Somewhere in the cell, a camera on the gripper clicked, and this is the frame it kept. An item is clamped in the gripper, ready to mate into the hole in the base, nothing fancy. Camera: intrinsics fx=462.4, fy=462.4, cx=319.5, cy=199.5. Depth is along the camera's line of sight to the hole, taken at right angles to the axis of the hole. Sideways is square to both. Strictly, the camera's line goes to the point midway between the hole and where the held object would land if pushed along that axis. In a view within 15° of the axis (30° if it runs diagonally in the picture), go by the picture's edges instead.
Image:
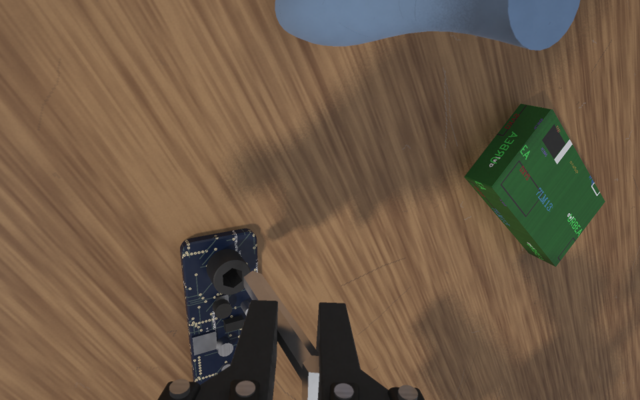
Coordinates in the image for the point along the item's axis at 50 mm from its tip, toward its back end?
(303, 355)

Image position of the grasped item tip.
(252, 279)

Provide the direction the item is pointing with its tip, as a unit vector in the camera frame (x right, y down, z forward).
[-0.42, -0.30, 0.85]

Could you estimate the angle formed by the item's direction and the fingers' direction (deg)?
24.4°

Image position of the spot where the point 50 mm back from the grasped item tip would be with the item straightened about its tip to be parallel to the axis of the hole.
(308, 357)

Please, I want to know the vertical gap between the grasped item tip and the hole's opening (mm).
7.0 mm

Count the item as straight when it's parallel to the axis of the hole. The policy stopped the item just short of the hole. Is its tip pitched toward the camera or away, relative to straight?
Its tip is pitched away from the camera.

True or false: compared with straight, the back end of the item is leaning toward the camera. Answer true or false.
true

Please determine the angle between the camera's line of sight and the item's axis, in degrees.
32.7°

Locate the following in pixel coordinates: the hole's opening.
(232, 278)

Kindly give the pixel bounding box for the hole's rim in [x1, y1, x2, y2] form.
[222, 268, 242, 287]

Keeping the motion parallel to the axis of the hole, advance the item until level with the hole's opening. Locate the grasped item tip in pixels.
(246, 271)

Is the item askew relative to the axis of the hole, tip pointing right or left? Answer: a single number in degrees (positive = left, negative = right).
-1.2

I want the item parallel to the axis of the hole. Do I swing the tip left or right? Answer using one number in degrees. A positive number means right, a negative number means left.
-1.2

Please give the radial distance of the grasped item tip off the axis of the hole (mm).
5.9 mm
